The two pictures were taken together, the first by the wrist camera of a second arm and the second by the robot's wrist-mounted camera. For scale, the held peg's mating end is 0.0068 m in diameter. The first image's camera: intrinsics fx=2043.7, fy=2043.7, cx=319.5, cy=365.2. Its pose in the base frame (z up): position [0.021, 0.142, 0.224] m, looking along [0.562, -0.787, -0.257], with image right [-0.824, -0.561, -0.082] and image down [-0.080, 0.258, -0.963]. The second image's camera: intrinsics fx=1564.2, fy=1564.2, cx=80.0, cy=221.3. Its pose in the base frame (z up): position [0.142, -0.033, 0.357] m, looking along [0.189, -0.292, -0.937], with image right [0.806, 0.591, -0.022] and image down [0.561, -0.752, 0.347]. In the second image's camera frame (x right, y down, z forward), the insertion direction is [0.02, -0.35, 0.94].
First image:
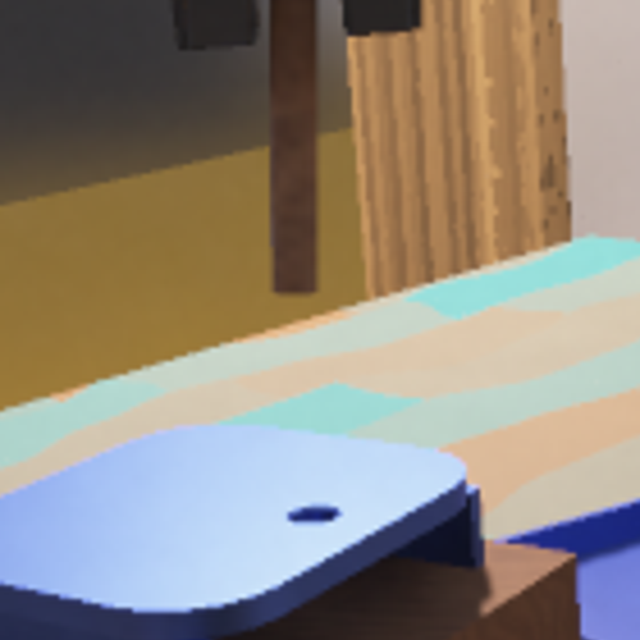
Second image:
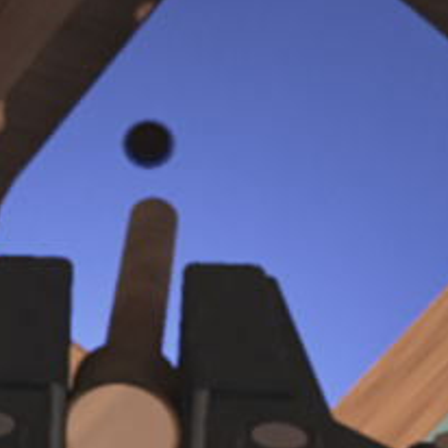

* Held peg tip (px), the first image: (294, 291)
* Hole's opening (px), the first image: (314, 514)
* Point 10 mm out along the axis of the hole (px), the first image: (308, 450)
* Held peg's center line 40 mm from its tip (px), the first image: (294, 7)
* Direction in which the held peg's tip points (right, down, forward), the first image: [0.00, 0.98, 0.19]
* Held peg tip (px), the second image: (153, 219)
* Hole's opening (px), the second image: (148, 143)
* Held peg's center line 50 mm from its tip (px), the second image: (123, 413)
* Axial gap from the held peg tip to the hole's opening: 34 mm
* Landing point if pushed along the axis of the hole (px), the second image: (148, 144)
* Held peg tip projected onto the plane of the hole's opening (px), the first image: (314, 514)

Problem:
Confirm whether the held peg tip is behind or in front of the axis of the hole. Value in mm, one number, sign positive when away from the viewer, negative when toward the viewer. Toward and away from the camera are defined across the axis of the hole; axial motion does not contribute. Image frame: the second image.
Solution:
0

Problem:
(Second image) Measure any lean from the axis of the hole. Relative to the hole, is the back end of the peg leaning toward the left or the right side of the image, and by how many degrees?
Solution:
Toward the left side, 5 degrees

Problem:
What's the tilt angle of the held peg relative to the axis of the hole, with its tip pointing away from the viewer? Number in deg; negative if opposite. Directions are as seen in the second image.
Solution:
-3

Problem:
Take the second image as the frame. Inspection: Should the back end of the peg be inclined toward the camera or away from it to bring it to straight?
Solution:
The back end should be inclined 3° toward the camera.
